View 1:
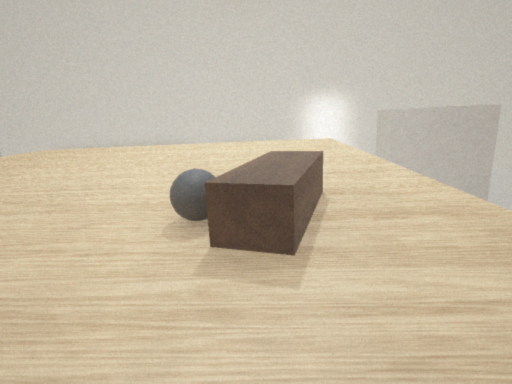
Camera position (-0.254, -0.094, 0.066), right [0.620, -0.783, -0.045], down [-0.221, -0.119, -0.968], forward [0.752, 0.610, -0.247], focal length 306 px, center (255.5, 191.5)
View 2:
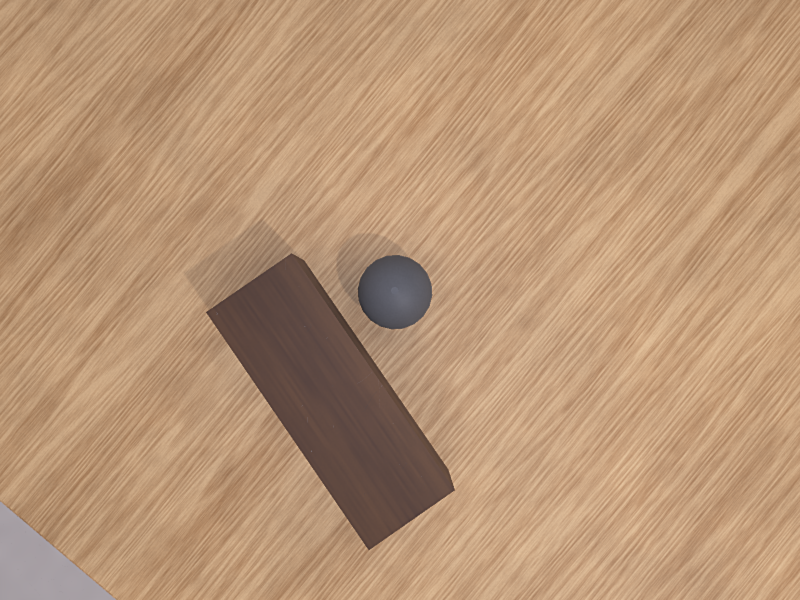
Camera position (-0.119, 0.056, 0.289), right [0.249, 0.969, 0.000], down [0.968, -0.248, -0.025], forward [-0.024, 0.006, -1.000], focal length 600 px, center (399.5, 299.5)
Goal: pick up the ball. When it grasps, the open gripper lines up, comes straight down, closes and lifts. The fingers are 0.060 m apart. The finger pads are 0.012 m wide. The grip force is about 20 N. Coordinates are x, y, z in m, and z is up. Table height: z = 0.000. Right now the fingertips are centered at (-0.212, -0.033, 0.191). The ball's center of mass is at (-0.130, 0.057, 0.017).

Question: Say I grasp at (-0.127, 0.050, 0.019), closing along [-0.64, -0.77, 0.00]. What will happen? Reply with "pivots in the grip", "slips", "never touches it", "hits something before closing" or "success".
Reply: hits something before closing
